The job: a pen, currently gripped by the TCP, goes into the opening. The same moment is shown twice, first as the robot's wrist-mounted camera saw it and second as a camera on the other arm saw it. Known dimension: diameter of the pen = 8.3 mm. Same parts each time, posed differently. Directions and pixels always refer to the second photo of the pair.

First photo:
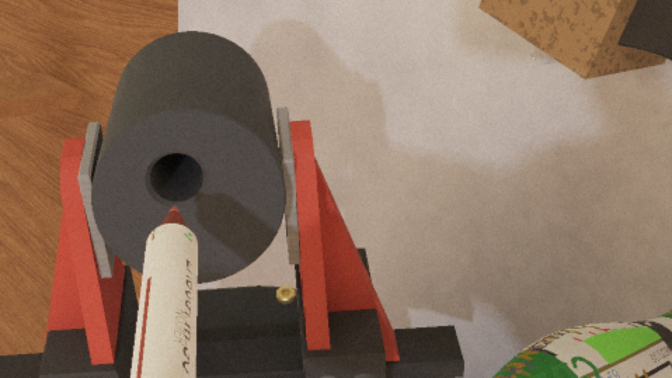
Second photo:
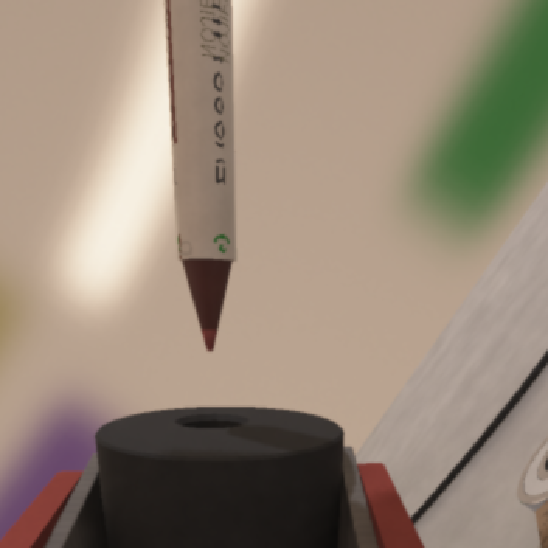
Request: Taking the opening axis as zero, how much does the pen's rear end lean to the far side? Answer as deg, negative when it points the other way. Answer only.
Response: 0
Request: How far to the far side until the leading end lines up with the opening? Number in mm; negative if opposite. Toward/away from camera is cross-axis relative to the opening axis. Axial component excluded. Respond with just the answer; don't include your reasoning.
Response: 0.0
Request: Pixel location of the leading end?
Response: (210, 351)
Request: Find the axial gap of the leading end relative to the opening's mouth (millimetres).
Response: 10.3 mm

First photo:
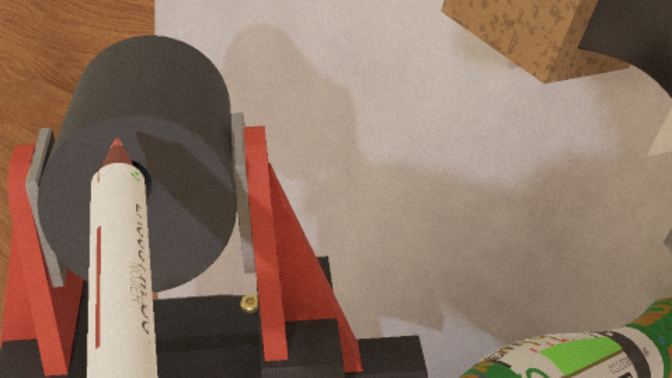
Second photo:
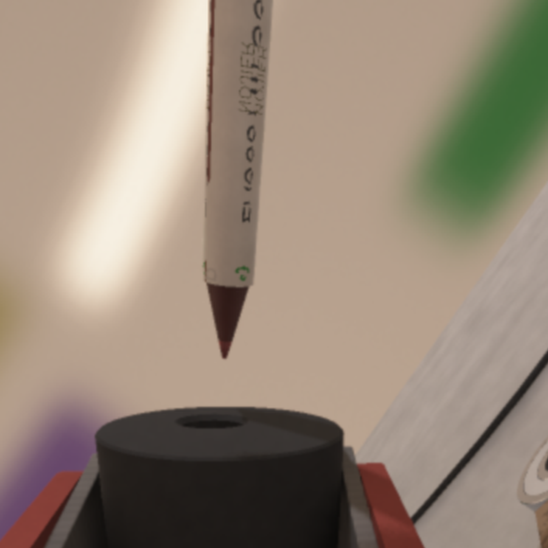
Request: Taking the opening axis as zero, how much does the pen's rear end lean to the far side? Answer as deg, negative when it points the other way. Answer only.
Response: -11
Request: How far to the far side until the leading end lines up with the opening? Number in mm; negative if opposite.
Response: -12.7
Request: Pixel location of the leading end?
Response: (224, 358)
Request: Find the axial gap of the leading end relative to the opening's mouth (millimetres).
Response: 8.2 mm

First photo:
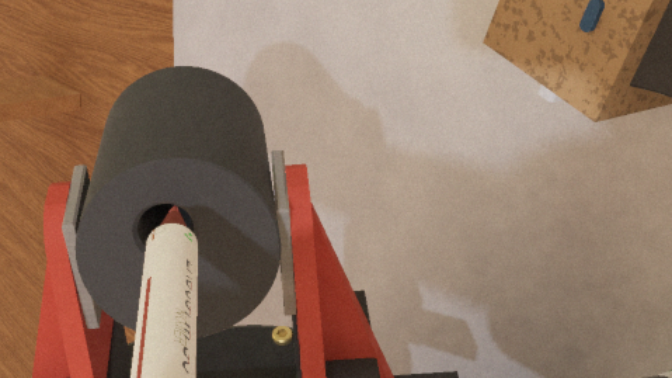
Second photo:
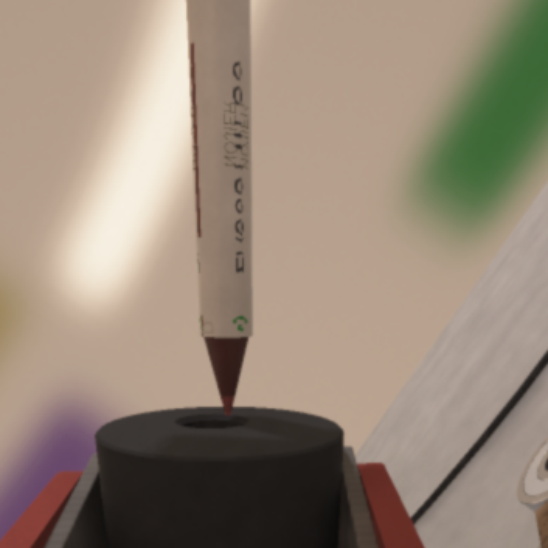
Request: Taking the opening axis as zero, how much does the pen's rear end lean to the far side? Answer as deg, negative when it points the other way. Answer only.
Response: 0
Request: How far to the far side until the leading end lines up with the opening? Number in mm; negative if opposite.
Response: -4.3
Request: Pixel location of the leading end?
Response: (228, 414)
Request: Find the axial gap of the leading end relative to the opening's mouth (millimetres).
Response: 0.1 mm

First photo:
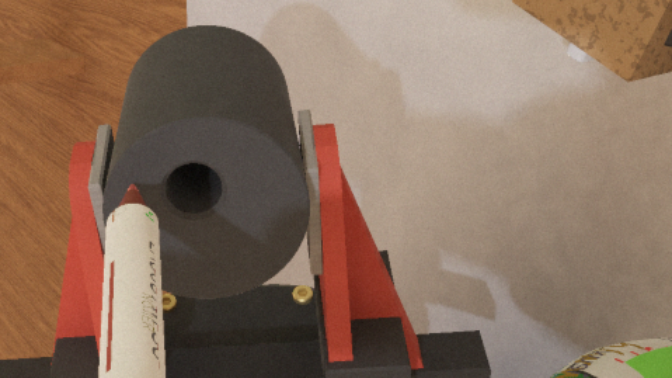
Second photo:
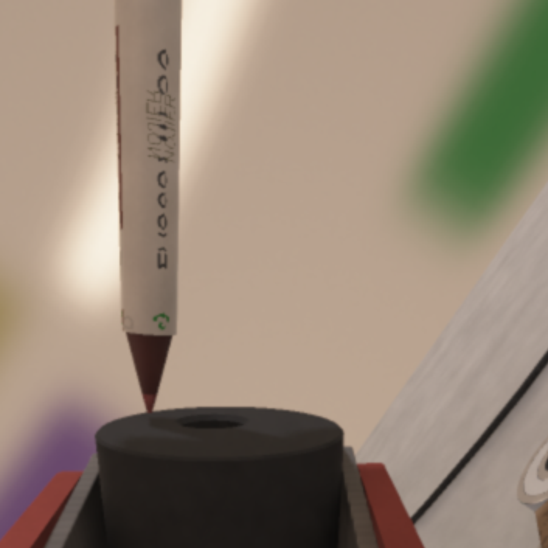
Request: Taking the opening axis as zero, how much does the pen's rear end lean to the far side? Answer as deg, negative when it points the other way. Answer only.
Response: -2
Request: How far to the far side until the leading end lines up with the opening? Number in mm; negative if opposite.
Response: -4.1
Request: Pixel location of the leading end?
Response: (149, 412)
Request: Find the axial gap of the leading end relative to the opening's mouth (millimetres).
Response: 0.8 mm

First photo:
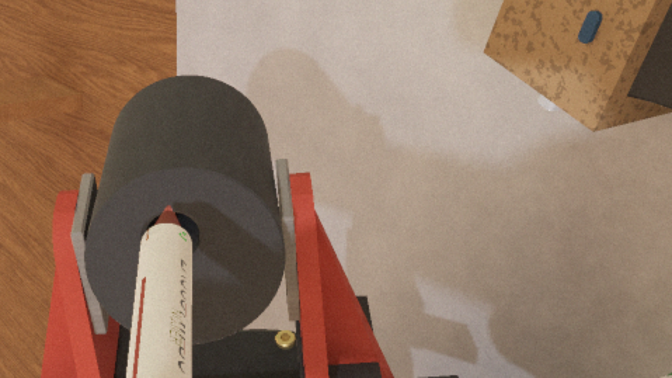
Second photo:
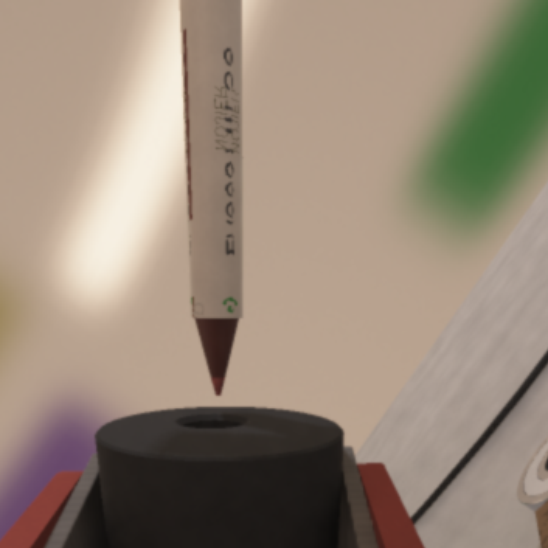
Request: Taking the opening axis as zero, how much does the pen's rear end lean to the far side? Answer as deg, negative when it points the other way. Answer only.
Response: 0
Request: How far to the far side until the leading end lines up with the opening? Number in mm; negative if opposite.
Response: -7.8
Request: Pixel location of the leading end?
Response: (218, 395)
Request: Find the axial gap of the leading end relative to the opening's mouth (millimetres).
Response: 2.7 mm

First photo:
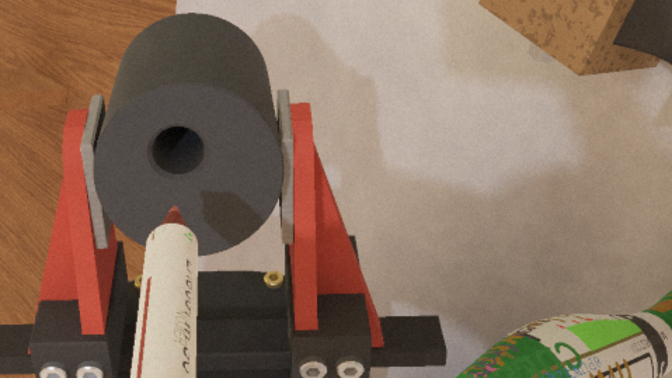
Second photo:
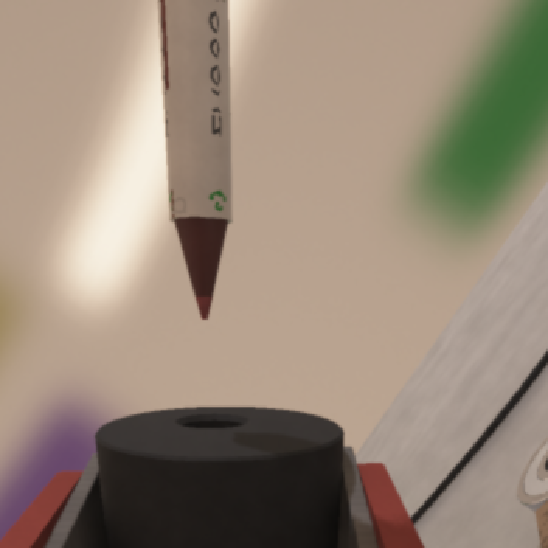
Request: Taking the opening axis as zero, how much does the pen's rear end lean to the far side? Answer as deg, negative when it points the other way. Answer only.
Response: 0
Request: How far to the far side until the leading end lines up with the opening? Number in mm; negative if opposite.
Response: 3.4
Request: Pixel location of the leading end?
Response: (204, 319)
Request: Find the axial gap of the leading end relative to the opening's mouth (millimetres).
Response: 14.8 mm
